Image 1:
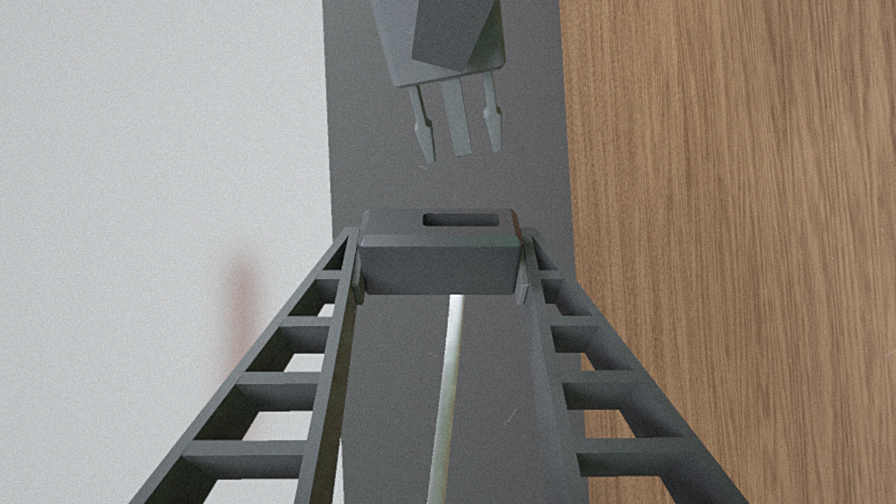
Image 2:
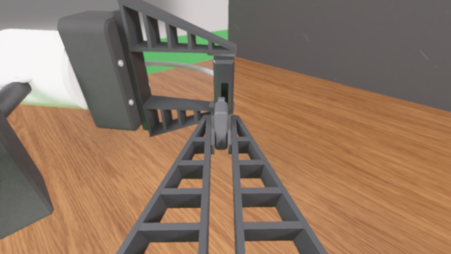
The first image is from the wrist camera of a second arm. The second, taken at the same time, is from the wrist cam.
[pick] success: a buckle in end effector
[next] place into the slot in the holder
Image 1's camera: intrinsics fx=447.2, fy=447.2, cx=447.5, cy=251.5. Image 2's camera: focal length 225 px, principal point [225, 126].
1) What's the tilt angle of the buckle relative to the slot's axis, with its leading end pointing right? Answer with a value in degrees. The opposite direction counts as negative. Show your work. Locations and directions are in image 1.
Leading end at [463, 152]
10 mm back along its center line: [456, 113]
If it were straight, that would be at [465, 112]
The difference has a component of 8.8 px left
At about 4.46 px/mm, that's 8.8 / 4.46 = 2.0 mm
Its tail end leans asin(2.0 / 10) = 12° that way, so its leading end points right
Answer: +12

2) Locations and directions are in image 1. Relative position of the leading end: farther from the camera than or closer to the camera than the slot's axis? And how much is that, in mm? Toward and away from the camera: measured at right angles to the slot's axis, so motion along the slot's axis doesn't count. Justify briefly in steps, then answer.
Image 1: leading end at [463, 152], slot at [461, 219]
Image 2: leading end at [221, 109], slot at [224, 95]
Let g be the gap along the axis, d the offset away from image 1's camera, and s the offset to the right in image 1
s ≈ 0.0 mm
In image 1 it looks 16.1 mm out along the axis: 0.79 g + 0.61 d = 16.1
In image 2 it looks -2.5 mm across the axis (right is positive): 1.0 d - 0.09 s = -2.5
Solving: g = 22.3 mm, d = -2.5 mm
Answer: 2.5 mm closer
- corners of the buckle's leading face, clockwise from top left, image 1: [427, 154], [500, 141], [502, 150], [427, 163]
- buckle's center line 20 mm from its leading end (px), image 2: [221, 119]
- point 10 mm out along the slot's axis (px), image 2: [224, 101]
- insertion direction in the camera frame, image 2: [-0.01, -0.58, 0.81]
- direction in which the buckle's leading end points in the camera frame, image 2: [-0.01, -0.41, 0.91]
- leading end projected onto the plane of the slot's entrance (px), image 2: [221, 95]
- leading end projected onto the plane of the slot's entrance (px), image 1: [461, 225]
